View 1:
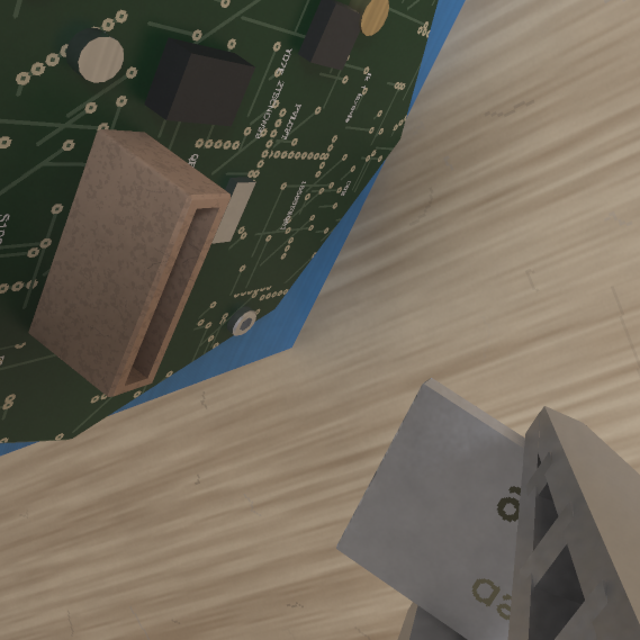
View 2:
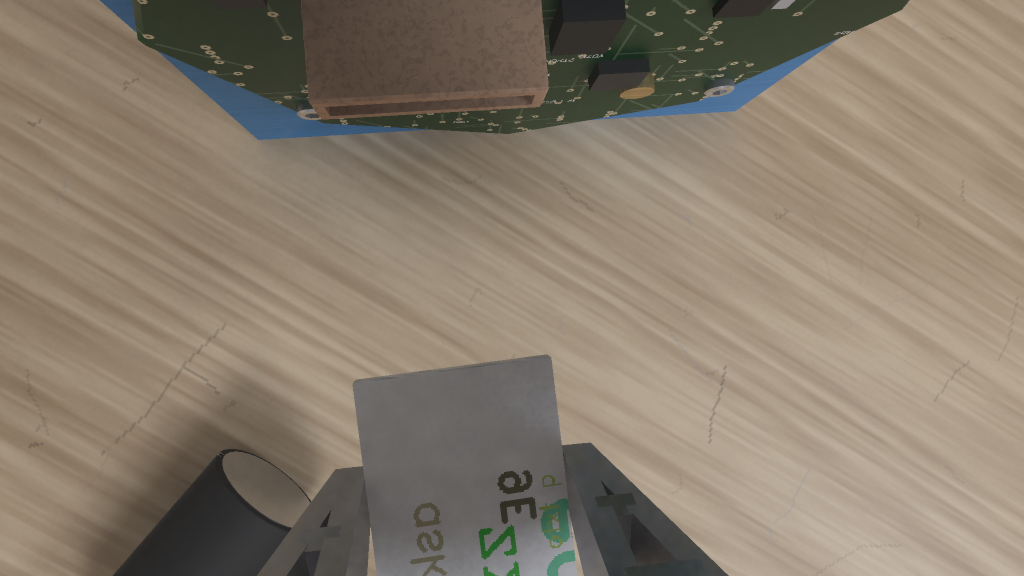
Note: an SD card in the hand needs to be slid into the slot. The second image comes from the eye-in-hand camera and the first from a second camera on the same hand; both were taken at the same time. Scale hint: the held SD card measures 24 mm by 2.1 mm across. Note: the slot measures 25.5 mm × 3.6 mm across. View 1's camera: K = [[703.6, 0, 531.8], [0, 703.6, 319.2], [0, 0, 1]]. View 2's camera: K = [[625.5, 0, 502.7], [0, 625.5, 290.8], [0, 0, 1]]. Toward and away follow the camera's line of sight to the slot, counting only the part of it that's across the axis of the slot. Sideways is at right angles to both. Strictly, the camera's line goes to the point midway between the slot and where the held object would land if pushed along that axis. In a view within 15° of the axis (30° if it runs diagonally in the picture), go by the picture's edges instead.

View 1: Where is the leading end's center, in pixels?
[380, 465]
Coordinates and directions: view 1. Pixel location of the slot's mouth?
[170, 299]
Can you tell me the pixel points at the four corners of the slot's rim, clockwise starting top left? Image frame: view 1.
[196, 208], [219, 207], [147, 378], [123, 386]
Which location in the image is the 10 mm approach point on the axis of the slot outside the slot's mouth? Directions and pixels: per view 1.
[233, 347]
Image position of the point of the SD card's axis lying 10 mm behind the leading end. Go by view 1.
[455, 515]
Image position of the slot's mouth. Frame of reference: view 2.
[431, 105]
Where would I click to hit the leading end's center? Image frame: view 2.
[452, 367]
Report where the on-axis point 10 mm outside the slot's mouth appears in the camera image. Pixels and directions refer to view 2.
[438, 185]
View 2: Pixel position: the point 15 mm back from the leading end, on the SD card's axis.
[467, 488]
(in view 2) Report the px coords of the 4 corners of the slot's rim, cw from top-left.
[324, 106], [535, 95], [531, 104], [330, 116]
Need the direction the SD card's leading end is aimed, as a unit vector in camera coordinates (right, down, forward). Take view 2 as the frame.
[-0.12, -0.99, -0.03]
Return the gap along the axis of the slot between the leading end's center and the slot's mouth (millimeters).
32.5
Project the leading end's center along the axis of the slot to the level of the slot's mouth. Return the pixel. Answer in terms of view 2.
[431, 103]
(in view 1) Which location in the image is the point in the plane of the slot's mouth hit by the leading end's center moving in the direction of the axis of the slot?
[165, 300]
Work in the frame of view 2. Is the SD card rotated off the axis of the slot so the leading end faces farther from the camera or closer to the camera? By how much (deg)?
3° closer
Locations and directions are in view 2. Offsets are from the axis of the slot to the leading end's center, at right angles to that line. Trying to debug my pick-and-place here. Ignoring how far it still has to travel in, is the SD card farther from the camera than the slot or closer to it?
Closer
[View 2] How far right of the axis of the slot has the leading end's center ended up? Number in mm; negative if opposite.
-0.1
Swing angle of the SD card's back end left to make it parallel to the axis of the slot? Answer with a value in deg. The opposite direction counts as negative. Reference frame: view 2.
2
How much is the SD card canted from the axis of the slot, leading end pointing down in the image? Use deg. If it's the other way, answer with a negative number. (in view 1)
3
